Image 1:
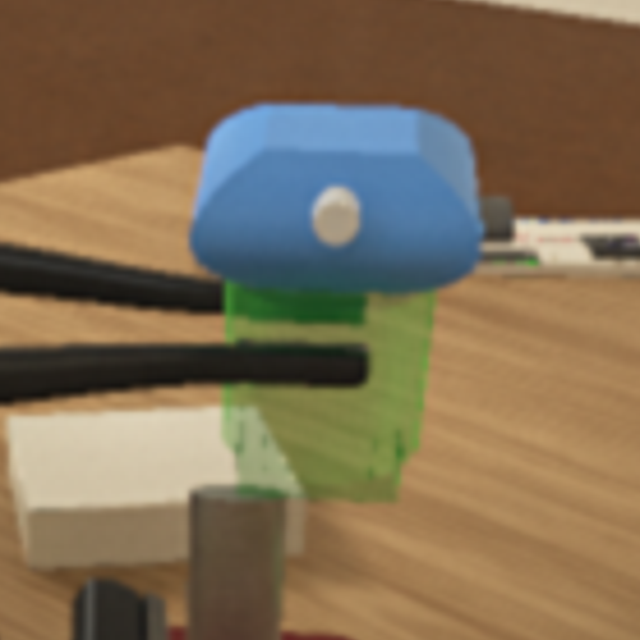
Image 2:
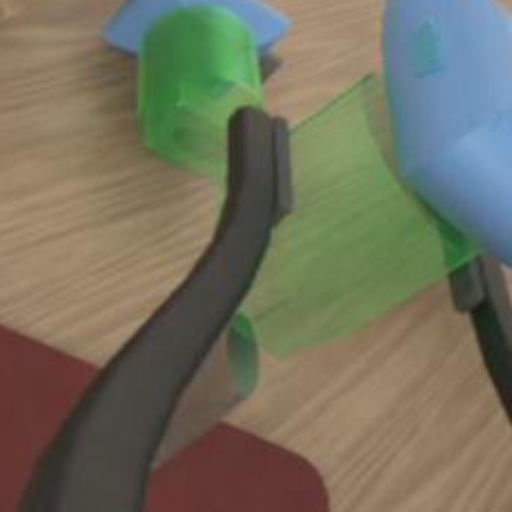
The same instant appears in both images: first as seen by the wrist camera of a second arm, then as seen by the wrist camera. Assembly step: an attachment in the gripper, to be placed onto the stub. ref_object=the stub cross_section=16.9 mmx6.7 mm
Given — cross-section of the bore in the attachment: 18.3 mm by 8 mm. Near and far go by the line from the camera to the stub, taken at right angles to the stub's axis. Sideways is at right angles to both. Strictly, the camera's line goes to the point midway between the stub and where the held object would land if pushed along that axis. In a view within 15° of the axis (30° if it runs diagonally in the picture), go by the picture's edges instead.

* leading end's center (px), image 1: (317, 474)
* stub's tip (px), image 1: (239, 492)
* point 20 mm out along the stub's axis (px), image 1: (243, 379)
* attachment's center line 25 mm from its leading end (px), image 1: (326, 340)
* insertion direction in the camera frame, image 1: [-0.01, 0.85, 0.53]
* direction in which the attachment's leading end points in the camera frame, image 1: [0.00, 0.76, 0.65]
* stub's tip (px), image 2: (243, 353)
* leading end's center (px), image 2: (247, 278)
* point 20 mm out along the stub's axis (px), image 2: (323, 286)
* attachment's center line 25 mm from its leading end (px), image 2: (362, 203)
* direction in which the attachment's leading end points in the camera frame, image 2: [-0.73, 0.51, 0.45]
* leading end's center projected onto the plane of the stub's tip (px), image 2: (235, 288)
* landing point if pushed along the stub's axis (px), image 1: (316, 492)
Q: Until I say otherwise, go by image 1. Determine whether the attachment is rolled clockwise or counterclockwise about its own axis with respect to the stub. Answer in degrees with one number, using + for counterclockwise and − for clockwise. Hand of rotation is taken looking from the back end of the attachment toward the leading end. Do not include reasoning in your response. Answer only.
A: -1
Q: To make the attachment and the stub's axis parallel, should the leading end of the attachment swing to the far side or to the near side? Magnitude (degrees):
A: 9° to the near side
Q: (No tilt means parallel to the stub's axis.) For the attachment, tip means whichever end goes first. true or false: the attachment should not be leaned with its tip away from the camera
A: true
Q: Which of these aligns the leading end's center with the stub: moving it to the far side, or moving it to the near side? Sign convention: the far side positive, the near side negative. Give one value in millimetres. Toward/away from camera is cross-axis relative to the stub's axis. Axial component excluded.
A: -1.4
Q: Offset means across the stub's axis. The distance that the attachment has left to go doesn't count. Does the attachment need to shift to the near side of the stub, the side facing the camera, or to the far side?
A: near
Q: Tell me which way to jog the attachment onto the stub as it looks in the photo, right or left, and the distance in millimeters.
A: Left, 13.1 millimeters
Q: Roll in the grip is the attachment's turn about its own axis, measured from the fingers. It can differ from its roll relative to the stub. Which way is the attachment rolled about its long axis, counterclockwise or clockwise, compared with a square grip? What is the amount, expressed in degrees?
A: 0°
